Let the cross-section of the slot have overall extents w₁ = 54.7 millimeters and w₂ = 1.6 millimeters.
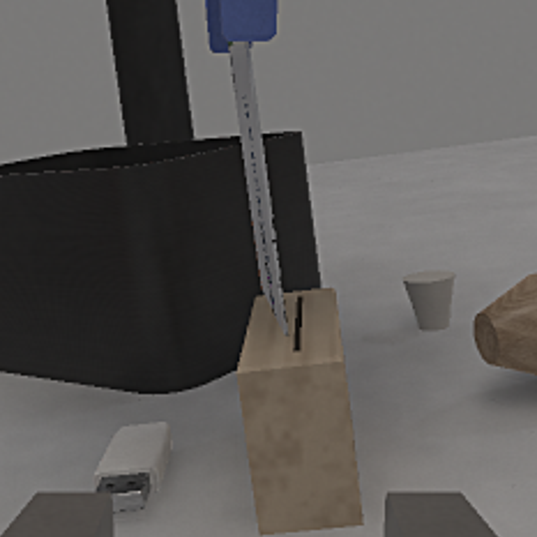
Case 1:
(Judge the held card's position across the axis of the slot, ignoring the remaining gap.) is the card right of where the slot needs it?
no
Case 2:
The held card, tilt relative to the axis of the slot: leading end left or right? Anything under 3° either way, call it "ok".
ok
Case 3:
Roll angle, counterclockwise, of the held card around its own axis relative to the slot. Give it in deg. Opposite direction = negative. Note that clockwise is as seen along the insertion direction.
9
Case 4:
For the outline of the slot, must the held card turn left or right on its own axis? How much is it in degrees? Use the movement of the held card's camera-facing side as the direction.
9° left
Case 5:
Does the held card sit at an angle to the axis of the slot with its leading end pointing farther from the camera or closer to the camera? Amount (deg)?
0°
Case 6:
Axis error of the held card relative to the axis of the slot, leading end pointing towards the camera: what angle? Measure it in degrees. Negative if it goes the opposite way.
0
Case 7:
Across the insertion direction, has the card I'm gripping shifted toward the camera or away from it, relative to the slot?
It has shifted away from the camera.
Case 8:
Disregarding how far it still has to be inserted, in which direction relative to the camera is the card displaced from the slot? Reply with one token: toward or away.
away
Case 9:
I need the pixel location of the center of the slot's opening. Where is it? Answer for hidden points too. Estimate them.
[298, 320]
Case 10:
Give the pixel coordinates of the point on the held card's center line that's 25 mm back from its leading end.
[260, 214]
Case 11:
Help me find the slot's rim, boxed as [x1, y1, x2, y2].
[293, 296, 302, 350]
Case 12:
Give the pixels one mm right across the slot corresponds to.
4.0
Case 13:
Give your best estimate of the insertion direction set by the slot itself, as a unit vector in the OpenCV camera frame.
[0.13, 0.98, 0.13]
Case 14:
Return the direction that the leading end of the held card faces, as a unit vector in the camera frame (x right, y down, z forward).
[0.14, 0.98, 0.14]
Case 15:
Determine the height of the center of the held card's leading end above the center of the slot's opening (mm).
1.8
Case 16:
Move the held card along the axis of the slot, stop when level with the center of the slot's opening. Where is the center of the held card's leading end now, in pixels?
[274, 316]
